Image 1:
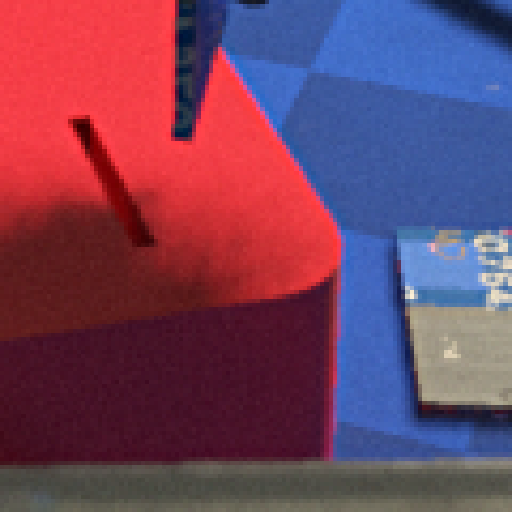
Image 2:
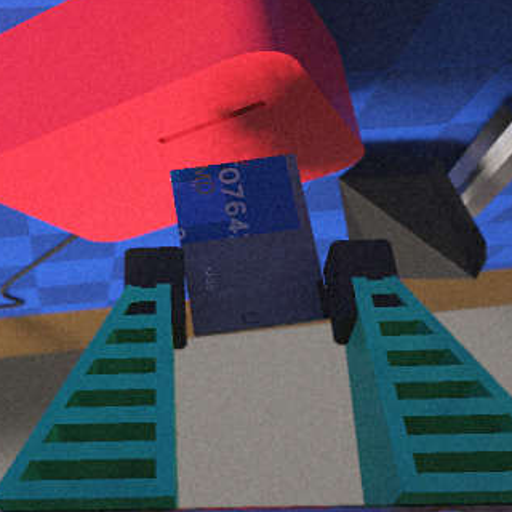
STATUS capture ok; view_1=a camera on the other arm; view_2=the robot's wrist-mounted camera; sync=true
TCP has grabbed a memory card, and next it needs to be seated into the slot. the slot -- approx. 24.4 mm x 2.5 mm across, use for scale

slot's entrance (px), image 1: (110, 179)
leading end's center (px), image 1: (200, 78)
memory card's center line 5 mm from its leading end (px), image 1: (201, 34)
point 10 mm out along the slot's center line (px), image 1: (111, 95)
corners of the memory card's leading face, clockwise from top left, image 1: (207, 18), (227, 20), (192, 144), (171, 141)
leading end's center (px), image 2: (231, 163)
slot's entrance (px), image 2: (210, 123)
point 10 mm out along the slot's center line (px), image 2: (218, 165)
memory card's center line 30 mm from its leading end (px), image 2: (260, 316)
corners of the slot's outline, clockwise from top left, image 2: (157, 140), (262, 100), (266, 105), (163, 144)
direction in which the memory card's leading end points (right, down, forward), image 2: [-0.12, -0.92, 0.38]
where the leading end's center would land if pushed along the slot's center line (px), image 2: (219, 99)
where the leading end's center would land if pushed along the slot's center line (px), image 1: (197, 199)
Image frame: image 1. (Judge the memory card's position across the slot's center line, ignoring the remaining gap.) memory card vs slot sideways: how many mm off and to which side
9.0 mm, right
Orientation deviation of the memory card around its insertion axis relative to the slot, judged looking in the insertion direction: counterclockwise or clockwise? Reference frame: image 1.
clockwise
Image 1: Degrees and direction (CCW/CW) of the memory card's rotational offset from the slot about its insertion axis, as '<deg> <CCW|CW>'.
27 CW
